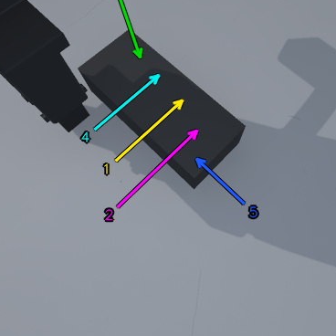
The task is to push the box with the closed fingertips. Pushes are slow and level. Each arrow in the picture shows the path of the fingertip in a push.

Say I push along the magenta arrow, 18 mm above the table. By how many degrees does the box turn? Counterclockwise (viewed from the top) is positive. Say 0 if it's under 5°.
30
